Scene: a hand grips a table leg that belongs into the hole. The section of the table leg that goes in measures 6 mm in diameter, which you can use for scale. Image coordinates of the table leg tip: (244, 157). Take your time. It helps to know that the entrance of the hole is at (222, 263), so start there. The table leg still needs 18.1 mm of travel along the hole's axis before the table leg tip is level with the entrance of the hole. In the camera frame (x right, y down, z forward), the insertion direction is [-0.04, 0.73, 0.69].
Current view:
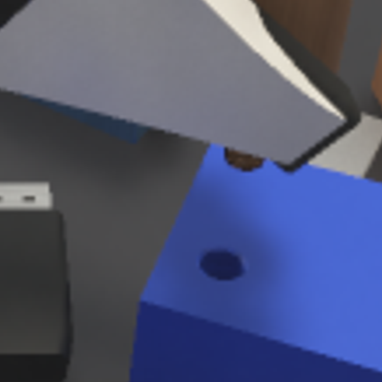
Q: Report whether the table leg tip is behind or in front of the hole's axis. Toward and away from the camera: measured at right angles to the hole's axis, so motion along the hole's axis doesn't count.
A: behind
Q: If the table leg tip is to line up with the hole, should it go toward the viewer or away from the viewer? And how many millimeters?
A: 3 mm toward
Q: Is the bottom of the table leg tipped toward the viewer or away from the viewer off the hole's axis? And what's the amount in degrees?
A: Hard to tell from this view: somewhere between 15 degrees toward and 14 degrees away. I'd look again from closer, or from another side.
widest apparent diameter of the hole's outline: 43 px
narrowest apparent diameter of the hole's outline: 30 px
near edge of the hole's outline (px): (219, 277)
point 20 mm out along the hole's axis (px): (241, 161)
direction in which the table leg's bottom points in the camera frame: [-0.02, 0.67, 0.75]
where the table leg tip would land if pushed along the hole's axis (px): (227, 248)
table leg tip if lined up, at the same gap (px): (239, 172)
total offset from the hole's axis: 3 mm
